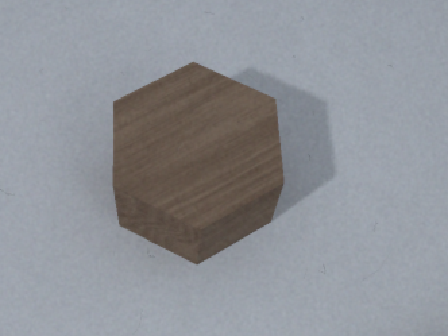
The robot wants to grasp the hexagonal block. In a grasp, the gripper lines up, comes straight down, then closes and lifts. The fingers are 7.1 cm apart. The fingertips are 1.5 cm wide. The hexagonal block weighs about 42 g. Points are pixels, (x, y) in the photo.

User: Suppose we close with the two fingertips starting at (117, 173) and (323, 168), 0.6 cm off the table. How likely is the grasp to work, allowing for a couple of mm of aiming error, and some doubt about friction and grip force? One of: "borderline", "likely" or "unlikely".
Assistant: borderline
